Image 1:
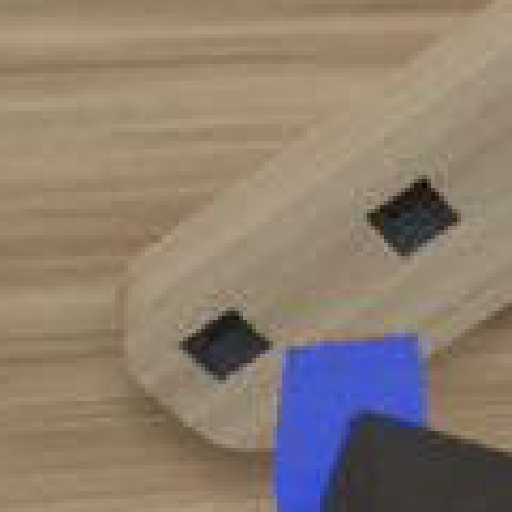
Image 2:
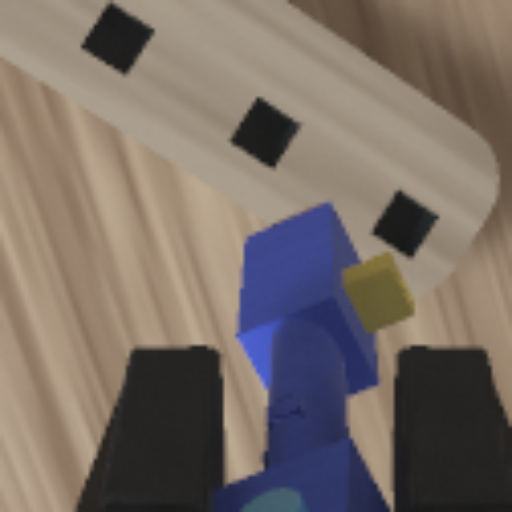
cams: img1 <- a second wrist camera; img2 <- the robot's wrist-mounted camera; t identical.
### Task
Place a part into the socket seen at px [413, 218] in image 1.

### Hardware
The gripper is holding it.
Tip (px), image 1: (359, 367)
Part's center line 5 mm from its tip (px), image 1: (359, 391)
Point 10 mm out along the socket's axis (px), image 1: (434, 280)
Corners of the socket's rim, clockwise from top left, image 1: (363, 216), (423, 175), (462, 219), (403, 259)
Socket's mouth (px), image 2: (265, 133)
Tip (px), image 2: (308, 237)
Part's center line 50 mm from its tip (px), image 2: (308, 469)
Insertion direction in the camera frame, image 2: [-0.22, -0.24, 0.94]
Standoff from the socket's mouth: 25.0 mm
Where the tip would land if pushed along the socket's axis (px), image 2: (268, 212)
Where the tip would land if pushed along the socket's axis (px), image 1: (311, 200)
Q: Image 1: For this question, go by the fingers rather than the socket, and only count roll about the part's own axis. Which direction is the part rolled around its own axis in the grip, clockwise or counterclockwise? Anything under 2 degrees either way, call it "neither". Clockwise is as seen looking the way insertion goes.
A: Counterclockwise
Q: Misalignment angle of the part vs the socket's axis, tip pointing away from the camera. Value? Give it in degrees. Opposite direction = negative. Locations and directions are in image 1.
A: +20
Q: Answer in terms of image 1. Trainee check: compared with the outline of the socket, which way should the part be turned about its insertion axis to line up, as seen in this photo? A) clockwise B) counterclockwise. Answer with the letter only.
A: B
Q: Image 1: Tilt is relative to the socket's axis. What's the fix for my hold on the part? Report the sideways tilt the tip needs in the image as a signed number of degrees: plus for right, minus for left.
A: -6°
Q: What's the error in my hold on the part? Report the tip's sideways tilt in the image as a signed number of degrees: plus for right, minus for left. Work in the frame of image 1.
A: 6°
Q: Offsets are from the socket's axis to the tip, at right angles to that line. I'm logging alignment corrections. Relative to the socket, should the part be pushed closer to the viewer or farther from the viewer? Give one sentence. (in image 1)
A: It should be pushed farther from the viewer.
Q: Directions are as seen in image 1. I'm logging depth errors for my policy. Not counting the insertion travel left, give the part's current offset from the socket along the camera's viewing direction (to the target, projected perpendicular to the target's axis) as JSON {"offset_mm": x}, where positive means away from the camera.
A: {"offset_mm": -6.2}
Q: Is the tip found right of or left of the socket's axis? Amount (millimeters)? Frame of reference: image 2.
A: Right, 0.4 mm
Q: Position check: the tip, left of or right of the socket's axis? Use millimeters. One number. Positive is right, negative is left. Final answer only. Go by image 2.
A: +0.4
